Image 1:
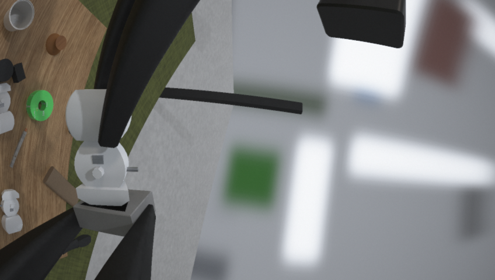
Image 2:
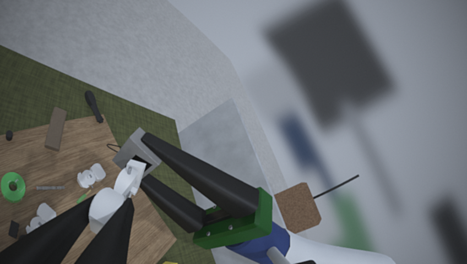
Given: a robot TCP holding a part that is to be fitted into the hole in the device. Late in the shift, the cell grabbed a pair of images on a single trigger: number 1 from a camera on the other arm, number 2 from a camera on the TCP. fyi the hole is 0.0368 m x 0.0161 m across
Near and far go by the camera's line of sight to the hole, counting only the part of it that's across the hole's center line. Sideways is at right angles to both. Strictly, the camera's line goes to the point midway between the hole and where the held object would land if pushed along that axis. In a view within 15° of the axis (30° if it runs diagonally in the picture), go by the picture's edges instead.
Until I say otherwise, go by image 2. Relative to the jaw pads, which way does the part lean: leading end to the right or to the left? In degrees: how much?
8 deg right
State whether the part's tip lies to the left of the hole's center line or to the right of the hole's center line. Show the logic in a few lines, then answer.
Leading end at [138, 168], hole at [136, 166]
Gap along the axis ≈ 1.3 mm
Pushed straight in, it lands at [138, 167]
Its miss has a component of 2.3 px to the right
Scale that way ≈ 1.13 px/mm
Offset = 2.3 / 1.13 = 2.0 mm
So: right
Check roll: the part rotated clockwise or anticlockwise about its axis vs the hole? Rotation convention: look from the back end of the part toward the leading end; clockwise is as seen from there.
anticlockwise
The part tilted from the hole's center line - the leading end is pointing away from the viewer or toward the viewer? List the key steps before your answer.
If it were straight, the part would be seen about 56° from end-on
It's seen about 50° from end-on
Its back end leans 56 - 50 = 6° toward the viewer, so its leading end points away from the viewer
So: away
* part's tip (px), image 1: [106, 201]
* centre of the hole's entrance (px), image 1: [107, 202]
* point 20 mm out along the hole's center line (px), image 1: [100, 172]
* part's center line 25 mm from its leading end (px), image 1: [101, 163]
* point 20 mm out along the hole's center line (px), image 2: [124, 182]
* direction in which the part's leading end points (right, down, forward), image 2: [0.10, -0.47, 0.87]
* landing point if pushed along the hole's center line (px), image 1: [107, 203]
